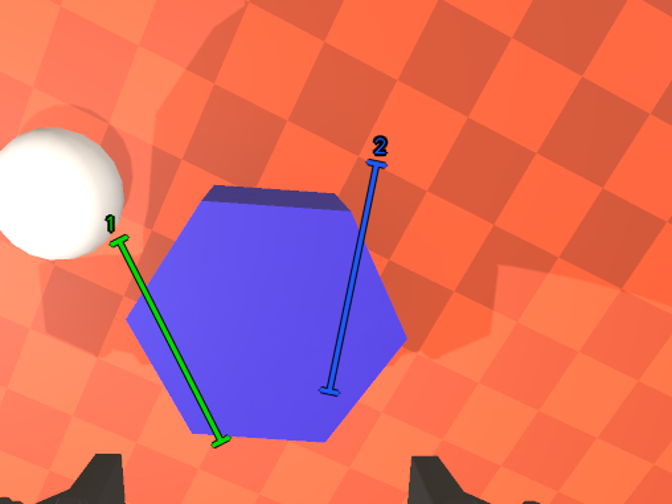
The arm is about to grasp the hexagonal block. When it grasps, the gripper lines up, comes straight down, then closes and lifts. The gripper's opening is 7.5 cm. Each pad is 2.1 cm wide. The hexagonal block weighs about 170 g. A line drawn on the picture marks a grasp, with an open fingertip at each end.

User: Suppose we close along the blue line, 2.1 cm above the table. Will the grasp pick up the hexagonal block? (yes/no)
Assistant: no
